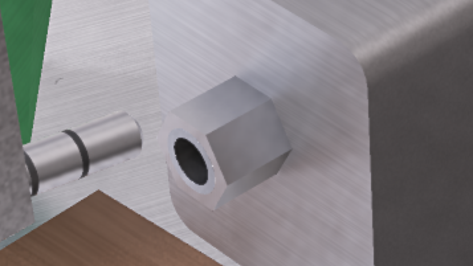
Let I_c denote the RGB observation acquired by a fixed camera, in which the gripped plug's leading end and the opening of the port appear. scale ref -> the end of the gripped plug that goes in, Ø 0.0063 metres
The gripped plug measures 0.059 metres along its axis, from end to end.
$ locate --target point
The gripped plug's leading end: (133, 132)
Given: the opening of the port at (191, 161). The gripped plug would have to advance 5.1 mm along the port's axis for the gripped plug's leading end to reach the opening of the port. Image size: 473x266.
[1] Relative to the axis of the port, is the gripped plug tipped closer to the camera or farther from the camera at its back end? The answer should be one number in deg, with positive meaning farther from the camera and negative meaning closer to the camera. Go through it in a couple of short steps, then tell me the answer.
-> If it were straight, the gripped plug would be seen about 63° from end-on
It's seen about 60° from end-on
Its back end leans 63 - 60 = 3° closer to the camera, so its leading end points farther from the camera
=> -3
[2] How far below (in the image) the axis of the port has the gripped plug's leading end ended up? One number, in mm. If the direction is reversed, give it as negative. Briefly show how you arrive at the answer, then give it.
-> Leading end at (133, 132), port at (191, 161)
Gap along the axis ≈ 5.1 mm
Pushed straight in, it lands at (164, 115)
Its miss has a component of 53.5 px up in the image
Scale that way ≈ 7.76 px/mm
Offset = 53.5 / 7.76 = 6.9 mm
=> -6.9
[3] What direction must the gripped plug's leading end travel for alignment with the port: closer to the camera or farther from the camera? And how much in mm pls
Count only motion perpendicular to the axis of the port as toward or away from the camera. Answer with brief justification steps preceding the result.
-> Leading end at (133, 132), port at (191, 161)
Gap along the axis ≈ 5.1 mm
Pushed straight in, it lands at (164, 115)
Its miss has a component of 0.8 px farther from the camera
Scale that way ≈ 3.63 px/mm
Offset = 0.8 / 3.63 = 0.2 mm
=> Closer, 0.2 mm
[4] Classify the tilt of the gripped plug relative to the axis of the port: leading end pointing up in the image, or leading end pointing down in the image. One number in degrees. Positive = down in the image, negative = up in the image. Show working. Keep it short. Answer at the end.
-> Leading end at (133, 132)
10 mm back along its center line: (67, 155)
If it were straight, that would be at (70, 165)
The difference has a component of 9.7 px up in the image
At about 8.03 px/mm, that's 9.7 / 8.03 = 1.2 mm
Its back end leans asin(1.2 / 10) = 7° that way, so its leading end points down in the image
=> 7
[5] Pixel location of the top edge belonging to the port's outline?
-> (178, 138)
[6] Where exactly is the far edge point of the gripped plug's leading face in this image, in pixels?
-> (125, 136)
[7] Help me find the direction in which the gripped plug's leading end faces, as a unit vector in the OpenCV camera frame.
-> [0.70, -0.34, 0.62]
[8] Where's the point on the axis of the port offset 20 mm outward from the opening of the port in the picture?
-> (67, 230)
